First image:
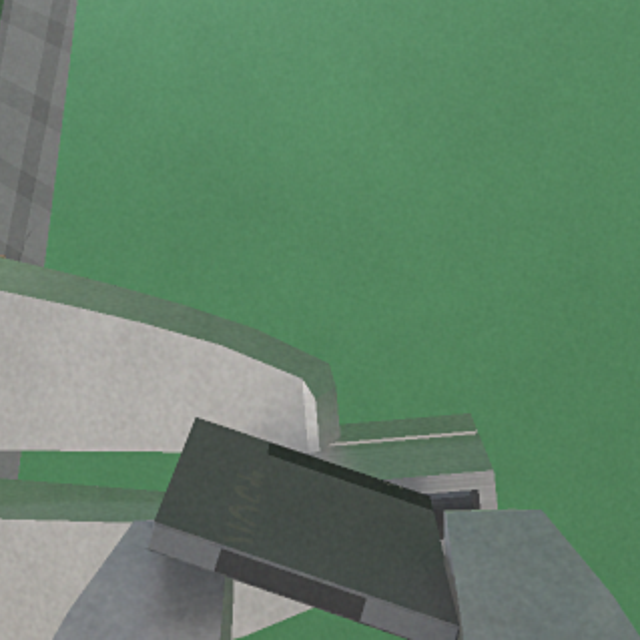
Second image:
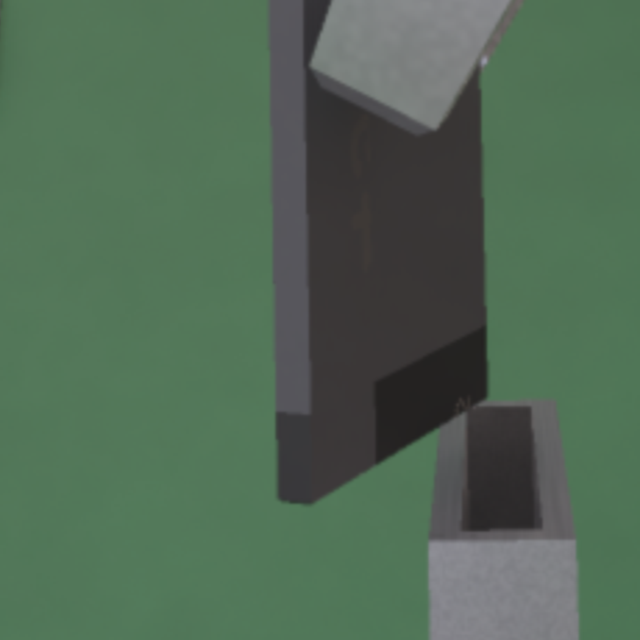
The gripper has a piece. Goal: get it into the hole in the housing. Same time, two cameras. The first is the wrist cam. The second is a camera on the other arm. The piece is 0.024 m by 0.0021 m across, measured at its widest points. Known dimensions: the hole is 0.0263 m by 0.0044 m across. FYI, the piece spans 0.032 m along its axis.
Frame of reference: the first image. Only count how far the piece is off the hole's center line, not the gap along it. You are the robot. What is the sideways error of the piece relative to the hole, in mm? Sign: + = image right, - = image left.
-3.9 mm

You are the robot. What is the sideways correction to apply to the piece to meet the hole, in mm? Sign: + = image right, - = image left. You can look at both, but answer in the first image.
+3.9 mm

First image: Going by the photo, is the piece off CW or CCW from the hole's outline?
It's off 23° CW.

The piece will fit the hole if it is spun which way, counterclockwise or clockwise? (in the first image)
counterclockwise

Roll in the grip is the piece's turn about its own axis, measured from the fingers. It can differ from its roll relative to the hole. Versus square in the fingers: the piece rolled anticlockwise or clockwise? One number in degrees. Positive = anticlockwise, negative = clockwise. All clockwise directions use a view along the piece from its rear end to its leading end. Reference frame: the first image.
-20

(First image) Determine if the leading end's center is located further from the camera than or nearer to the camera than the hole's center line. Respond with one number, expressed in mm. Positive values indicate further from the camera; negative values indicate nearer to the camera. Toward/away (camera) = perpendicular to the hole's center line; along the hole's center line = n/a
-5.9

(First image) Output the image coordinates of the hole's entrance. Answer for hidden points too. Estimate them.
(347, 523)

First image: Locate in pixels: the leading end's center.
(308, 466)

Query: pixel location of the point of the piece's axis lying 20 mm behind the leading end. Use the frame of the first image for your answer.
(305, 534)

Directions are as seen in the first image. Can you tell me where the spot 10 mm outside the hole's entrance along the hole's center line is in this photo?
(349, 559)

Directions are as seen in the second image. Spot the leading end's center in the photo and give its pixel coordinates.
(393, 446)

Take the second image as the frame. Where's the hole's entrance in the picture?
(500, 461)

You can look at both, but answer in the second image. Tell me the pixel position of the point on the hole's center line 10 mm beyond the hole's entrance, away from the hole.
(496, 292)

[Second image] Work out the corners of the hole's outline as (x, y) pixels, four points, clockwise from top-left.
(466, 407), (531, 405), (543, 529), (460, 531)

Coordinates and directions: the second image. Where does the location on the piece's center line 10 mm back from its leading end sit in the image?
(389, 273)

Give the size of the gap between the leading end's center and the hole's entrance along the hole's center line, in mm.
1.9

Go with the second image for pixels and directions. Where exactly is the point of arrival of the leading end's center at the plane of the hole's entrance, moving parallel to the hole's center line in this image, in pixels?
(393, 478)

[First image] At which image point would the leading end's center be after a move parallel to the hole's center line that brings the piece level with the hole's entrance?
(309, 460)
